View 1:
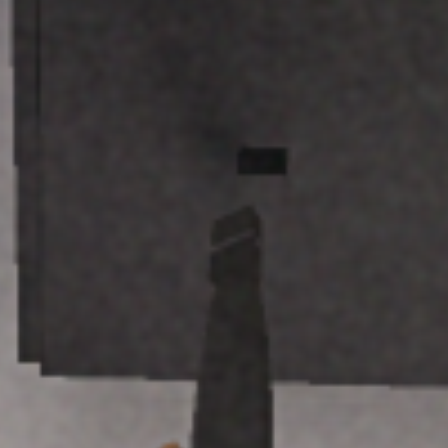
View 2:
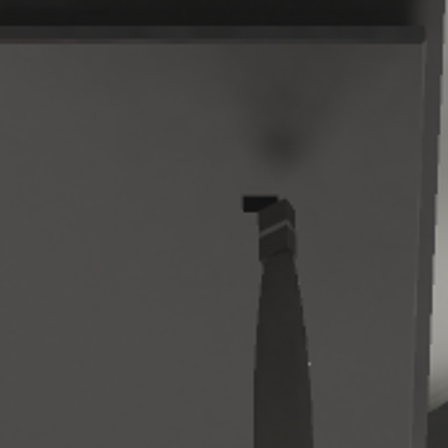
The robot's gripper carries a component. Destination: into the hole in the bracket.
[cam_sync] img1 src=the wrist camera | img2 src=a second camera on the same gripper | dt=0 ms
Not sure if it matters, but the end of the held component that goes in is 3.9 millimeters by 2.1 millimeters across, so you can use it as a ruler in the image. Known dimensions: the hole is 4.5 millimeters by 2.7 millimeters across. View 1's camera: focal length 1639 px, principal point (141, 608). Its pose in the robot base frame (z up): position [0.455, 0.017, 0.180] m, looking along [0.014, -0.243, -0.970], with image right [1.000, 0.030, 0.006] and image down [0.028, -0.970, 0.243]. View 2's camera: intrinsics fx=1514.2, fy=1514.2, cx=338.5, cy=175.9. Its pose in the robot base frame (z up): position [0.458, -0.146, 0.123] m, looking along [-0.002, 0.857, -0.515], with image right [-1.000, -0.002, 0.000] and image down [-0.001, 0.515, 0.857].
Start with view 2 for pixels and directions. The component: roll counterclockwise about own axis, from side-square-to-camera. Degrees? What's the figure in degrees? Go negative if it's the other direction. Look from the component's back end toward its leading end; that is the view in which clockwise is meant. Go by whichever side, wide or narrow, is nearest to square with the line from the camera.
+29
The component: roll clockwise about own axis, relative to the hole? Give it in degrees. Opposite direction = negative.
-29
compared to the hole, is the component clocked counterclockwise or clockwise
counterclockwise
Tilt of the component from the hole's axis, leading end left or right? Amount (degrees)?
left, 3°
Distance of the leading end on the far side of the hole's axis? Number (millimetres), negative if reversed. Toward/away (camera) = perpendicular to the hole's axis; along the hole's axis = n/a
-3.3
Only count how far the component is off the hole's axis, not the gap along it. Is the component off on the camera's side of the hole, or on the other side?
the camera's side
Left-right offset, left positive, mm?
-2.1 mm
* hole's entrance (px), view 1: (262, 161)
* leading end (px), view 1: (237, 222)
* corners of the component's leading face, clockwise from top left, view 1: (212, 221), (252, 203), (262, 223), (222, 240)
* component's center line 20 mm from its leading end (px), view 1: (234, 339)
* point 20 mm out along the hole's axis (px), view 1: (275, 267)
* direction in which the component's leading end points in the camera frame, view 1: [0.06, -0.64, 0.76]
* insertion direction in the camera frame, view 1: [0.01, -0.64, 0.77]
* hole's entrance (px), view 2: (260, 204)
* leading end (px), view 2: (276, 210)
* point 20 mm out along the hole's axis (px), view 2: (252, 302)
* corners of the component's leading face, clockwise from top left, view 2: (258, 210), (286, 196), (294, 209), (266, 223)
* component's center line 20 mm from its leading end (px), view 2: (279, 310)
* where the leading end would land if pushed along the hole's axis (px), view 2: (278, 183)
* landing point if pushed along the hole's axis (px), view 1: (234, 192)
